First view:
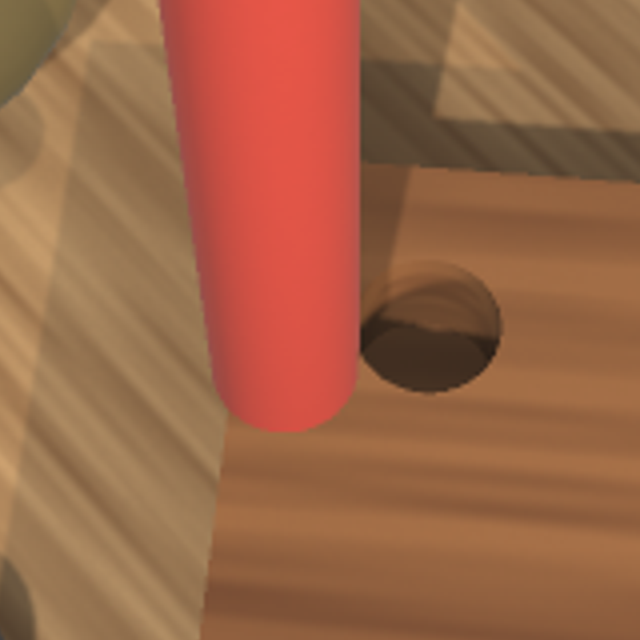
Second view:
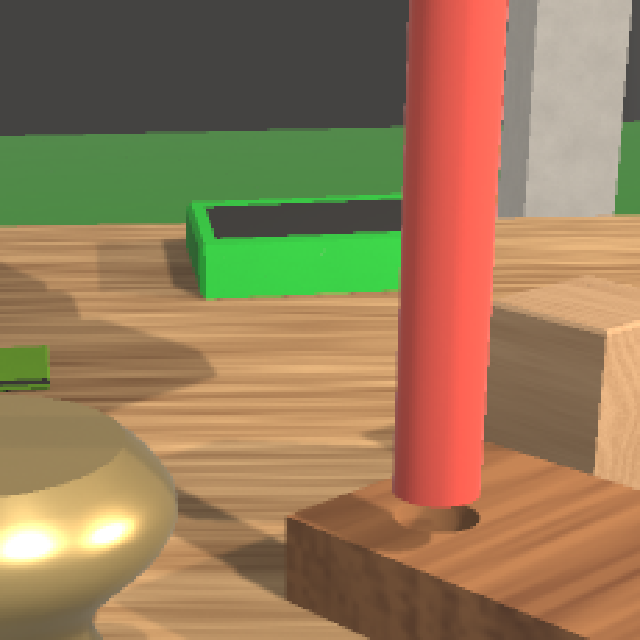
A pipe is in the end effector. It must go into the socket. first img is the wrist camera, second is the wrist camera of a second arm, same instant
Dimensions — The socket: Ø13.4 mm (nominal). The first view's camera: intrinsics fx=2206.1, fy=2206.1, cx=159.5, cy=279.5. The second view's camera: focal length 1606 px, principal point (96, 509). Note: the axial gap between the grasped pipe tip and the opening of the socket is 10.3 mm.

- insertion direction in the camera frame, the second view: [0.04, 0.92, 0.38]
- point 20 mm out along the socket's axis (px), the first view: (434, 223)
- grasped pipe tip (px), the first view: (284, 364)
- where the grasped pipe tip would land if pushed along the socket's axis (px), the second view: (433, 555)

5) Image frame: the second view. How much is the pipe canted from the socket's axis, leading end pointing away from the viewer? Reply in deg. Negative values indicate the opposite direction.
0

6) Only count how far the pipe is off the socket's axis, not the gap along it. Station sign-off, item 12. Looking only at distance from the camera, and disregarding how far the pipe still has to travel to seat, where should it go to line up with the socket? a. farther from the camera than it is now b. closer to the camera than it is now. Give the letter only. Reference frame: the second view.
a

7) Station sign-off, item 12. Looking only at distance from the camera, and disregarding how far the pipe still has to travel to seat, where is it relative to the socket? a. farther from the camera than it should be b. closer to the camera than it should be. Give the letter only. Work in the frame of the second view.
b
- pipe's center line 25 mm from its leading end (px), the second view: (443, 326)
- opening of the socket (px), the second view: (436, 516)
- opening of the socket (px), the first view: (427, 325)
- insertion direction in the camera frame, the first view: [0.08, 0.44, 0.89]
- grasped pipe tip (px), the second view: (436, 491)
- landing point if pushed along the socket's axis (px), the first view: (288, 411)

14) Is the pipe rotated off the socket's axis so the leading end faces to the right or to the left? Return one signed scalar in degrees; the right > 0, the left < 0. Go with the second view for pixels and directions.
0
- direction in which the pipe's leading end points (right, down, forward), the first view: [0.08, 0.44, 0.89]
